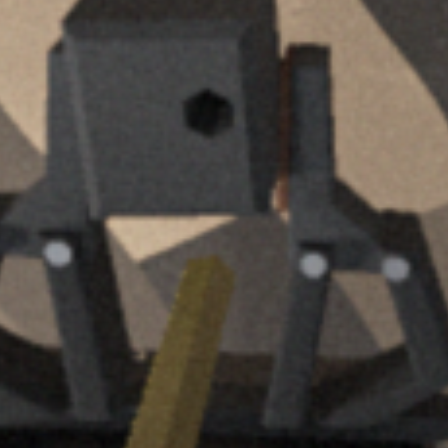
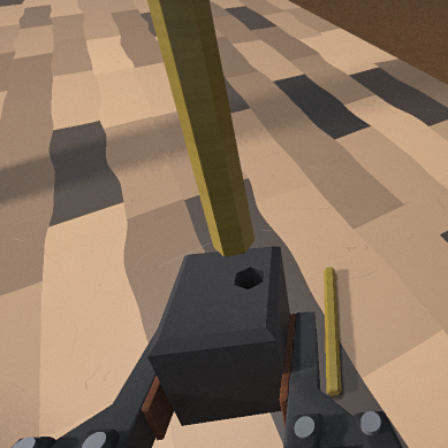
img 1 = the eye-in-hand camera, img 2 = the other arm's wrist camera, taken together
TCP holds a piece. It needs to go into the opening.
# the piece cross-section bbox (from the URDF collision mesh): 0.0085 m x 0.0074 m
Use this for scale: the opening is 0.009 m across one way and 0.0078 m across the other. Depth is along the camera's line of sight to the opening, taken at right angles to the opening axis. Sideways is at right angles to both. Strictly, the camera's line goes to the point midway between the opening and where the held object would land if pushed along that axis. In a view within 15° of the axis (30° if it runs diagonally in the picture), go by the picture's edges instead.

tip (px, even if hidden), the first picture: (209, 276)
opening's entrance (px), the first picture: (208, 114)
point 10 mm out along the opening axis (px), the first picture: (199, 140)
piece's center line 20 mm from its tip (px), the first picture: (186, 354)
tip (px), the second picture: (235, 245)
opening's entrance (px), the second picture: (249, 277)
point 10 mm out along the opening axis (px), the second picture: (243, 251)
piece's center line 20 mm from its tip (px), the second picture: (216, 163)
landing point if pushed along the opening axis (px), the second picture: (252, 320)
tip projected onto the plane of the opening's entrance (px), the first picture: (230, 198)
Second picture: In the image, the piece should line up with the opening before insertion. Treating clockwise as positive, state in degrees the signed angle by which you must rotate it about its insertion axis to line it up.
-21°
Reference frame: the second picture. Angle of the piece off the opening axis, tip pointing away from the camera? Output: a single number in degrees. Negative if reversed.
0
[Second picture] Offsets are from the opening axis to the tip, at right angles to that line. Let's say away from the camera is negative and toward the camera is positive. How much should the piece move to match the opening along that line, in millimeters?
-15.5 mm
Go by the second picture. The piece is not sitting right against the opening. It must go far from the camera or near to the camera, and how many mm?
Far from the camera, by 15.5 mm.
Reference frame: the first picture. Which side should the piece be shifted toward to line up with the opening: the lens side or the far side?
the lens side
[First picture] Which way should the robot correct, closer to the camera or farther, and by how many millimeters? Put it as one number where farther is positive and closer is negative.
-13.7 mm
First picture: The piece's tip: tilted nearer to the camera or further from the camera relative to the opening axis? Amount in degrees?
0°
